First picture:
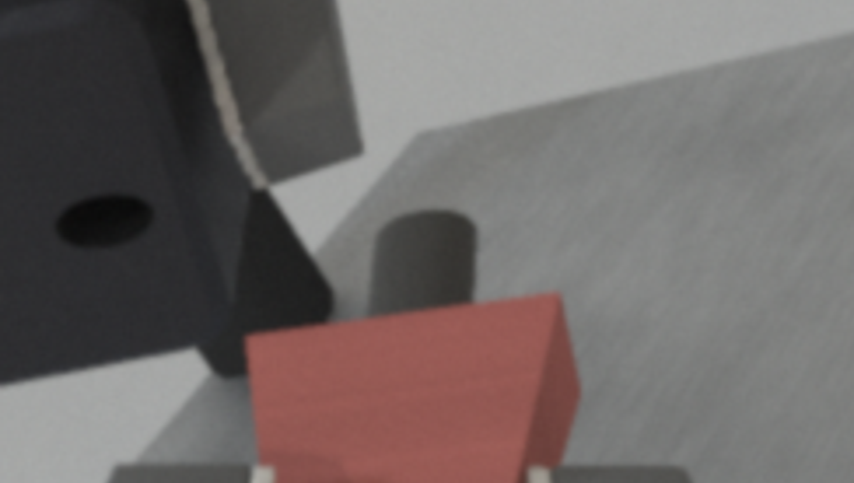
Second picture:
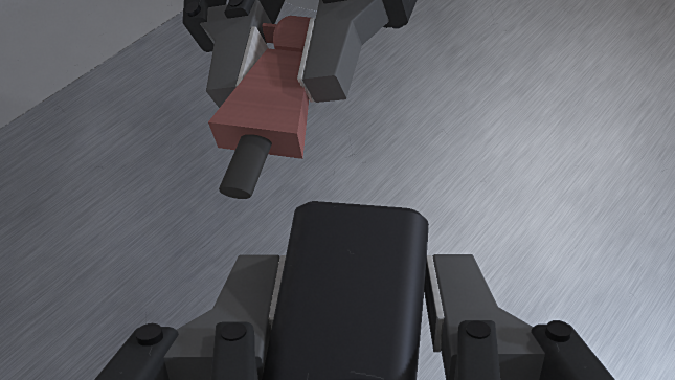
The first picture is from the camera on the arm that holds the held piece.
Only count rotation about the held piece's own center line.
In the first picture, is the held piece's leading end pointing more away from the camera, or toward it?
away
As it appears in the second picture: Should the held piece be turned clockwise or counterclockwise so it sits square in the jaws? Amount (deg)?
counterclockwise, 13.0°
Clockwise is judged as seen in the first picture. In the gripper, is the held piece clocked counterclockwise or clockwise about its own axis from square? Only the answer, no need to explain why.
counterclockwise
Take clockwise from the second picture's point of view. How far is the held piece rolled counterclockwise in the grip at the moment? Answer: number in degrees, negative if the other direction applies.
-13.0
